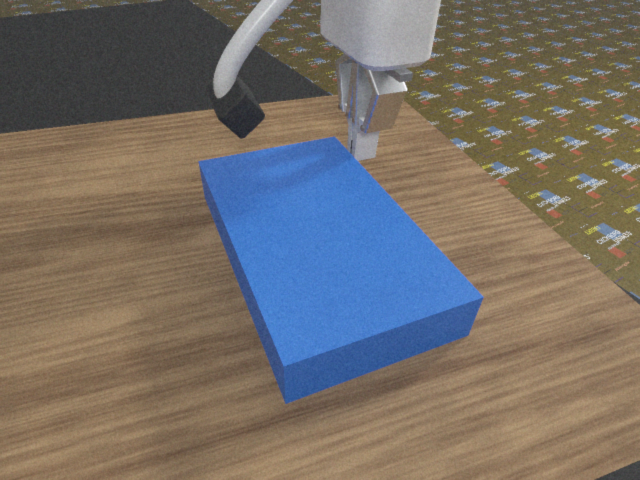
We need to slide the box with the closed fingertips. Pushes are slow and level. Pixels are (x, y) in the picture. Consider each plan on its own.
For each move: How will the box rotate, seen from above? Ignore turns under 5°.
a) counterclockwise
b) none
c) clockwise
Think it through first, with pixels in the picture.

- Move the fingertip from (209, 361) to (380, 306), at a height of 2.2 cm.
Center of mass: (316, 237)
Looking along the push, its line passes 7.3 cm right of the center of mass.
Pushing on the right turns it counterclockwise.
Answer: a

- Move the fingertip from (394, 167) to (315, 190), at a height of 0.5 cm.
Center of mass: (316, 237)
Looking along the push, its line passes 6.5 cm right of the center of mass.
Pushing on the right turns it counterclockwise.
Answer: a

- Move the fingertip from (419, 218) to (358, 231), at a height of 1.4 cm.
Center of mass: (316, 237)
The line of the push goes through the center of mass.
That leaves almost no lever to turn it.
Answer: b

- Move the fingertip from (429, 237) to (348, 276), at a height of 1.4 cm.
Center of mass: (316, 237)
Looking along the push, its line passes 3.9 cm left of the center of mass.
Pushing on the left turns it clockwise.
Answer: c

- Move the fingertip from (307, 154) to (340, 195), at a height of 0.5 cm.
Center of mass: (316, 237)
Looking along the push, its line passes 4.3 cm left of the center of mass.
Pushing on the left turns it clockwise.
Answer: c

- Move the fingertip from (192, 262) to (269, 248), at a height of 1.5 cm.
Center of mass: (316, 237)
Looking along the push, its line passes 0.1 cm right of the center of mass.
That leaves almost no lever to turn it.
Answer: b
